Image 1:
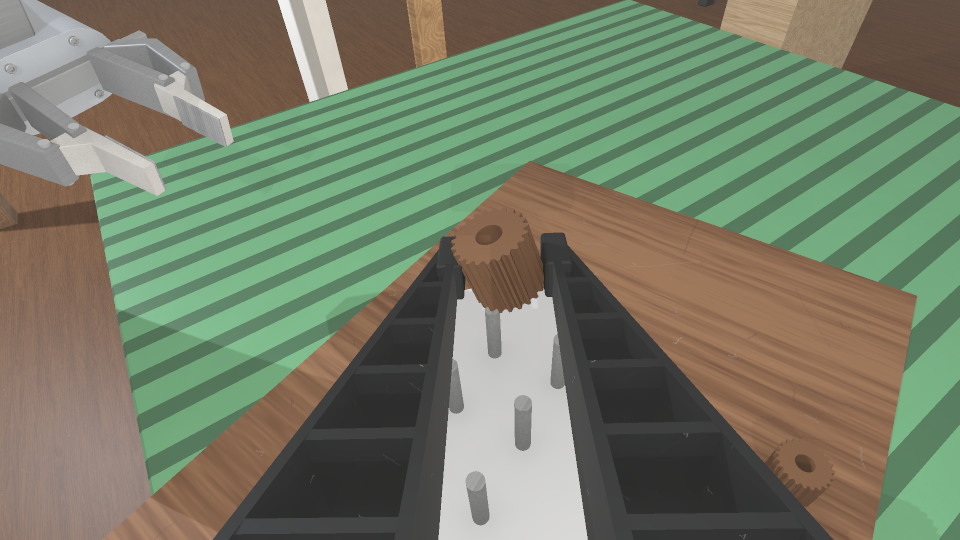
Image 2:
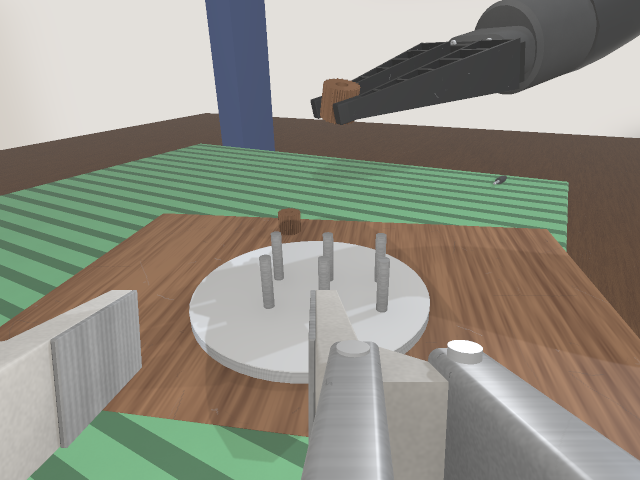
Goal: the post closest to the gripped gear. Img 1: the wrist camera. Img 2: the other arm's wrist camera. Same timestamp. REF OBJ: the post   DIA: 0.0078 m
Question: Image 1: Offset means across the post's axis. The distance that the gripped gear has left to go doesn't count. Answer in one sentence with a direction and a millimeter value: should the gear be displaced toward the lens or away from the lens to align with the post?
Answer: It should be displaced 6.3 mm away from the lens.
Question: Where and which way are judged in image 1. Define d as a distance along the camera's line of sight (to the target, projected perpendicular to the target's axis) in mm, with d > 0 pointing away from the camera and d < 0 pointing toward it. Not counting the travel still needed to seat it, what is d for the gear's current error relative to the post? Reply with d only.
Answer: -6.3
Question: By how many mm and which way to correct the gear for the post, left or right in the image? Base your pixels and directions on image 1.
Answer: 4.4 mm right
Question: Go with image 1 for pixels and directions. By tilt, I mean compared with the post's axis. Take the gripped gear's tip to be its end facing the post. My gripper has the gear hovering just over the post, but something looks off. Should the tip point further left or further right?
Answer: Further left.
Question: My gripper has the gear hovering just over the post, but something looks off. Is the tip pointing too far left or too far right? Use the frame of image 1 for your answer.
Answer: Too far right.
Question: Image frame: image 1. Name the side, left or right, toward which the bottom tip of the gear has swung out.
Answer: right
